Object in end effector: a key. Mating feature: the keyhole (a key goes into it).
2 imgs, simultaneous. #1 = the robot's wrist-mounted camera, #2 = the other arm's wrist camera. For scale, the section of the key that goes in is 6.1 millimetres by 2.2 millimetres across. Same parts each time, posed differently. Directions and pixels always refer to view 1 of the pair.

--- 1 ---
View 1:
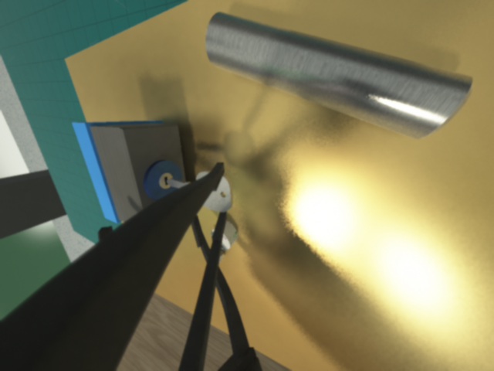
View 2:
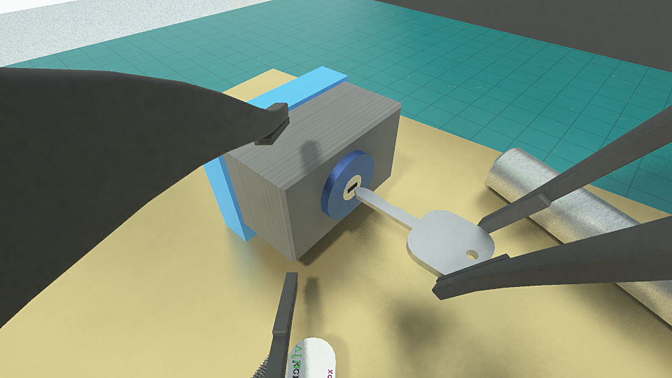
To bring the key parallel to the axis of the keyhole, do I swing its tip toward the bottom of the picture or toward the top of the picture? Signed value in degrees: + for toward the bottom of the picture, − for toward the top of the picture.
0

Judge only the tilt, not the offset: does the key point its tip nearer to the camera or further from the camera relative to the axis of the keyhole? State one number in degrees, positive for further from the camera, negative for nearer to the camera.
0

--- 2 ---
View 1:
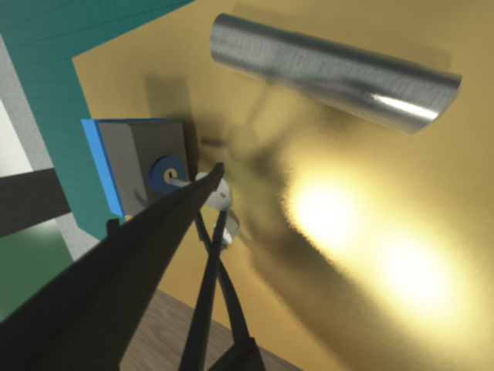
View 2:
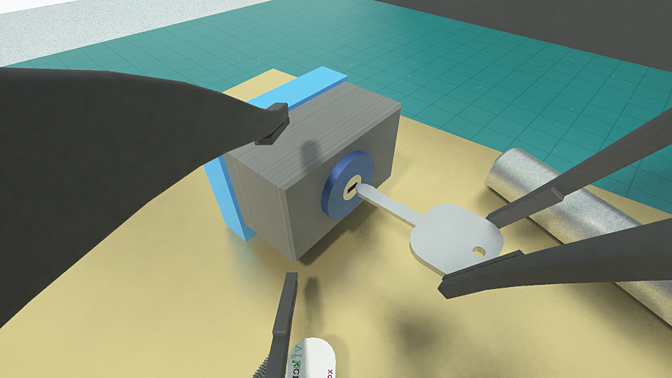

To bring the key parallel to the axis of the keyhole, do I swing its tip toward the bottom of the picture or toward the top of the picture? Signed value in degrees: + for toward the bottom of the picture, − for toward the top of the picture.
+1

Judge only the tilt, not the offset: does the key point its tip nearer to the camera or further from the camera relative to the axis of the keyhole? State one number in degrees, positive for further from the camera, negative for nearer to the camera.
+1

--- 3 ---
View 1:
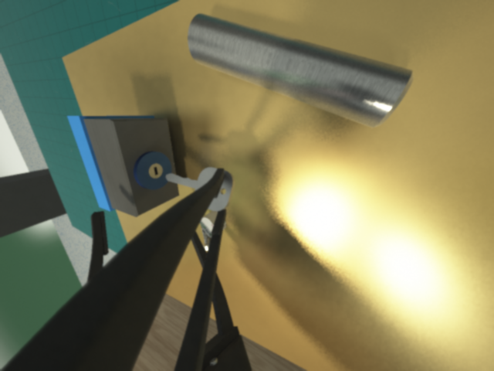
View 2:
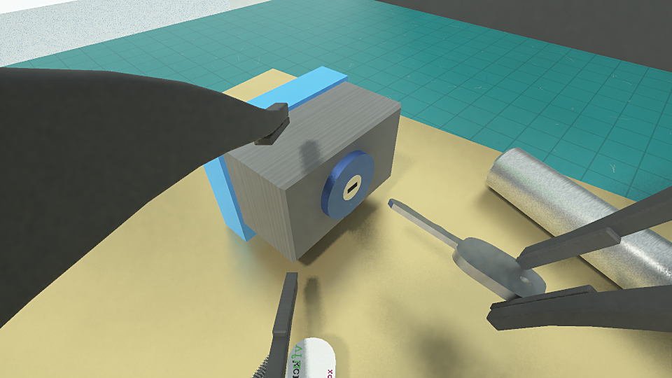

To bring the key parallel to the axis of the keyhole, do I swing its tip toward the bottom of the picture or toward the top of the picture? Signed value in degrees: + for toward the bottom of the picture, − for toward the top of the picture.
+3

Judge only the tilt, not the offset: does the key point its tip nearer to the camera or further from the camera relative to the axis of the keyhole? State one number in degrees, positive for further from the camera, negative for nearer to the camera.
-1

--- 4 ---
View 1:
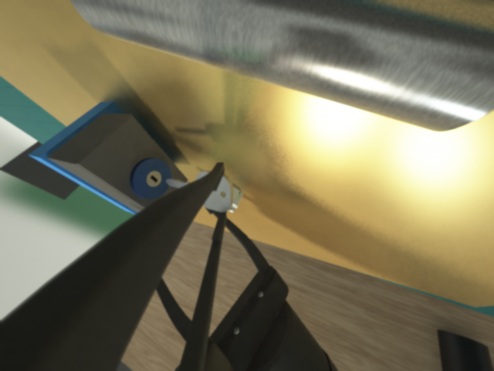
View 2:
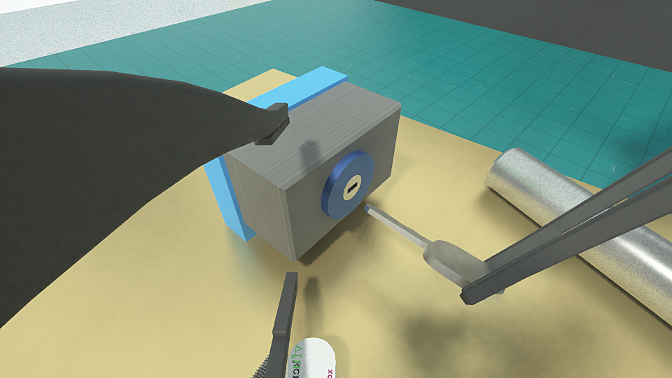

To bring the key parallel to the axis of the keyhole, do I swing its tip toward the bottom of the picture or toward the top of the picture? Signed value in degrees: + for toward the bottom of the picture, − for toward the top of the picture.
0

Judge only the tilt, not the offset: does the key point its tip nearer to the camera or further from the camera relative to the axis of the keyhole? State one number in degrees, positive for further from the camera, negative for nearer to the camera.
-1

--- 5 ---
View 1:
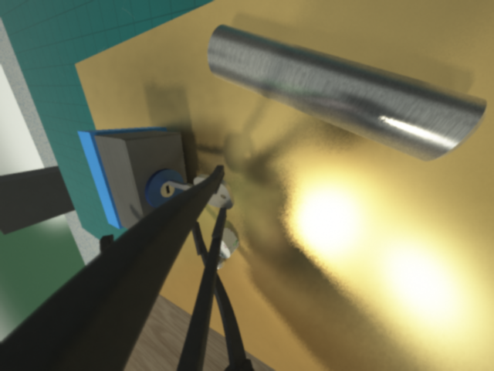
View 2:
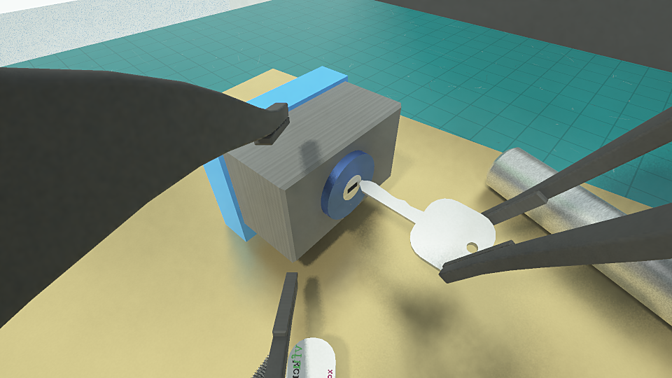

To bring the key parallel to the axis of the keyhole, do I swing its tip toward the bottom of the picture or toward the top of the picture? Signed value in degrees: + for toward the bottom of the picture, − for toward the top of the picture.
-2

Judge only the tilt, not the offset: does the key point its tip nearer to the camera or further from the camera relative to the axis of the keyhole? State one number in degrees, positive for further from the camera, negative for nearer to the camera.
-2

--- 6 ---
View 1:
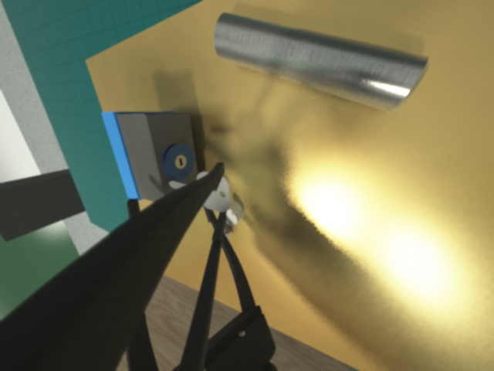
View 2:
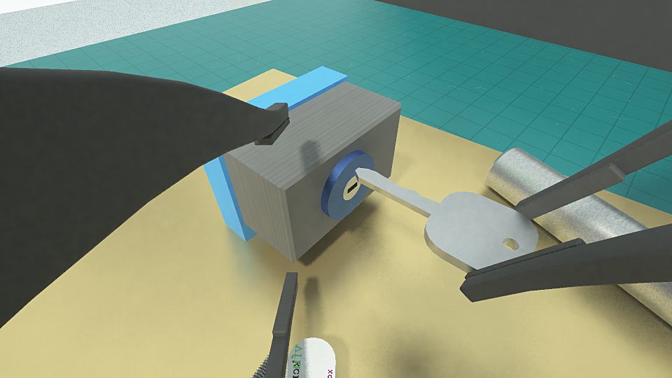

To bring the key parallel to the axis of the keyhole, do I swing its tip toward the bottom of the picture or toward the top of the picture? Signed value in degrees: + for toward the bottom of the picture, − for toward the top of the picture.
-1

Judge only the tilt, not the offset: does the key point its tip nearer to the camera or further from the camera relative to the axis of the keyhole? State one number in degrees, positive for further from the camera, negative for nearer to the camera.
+2
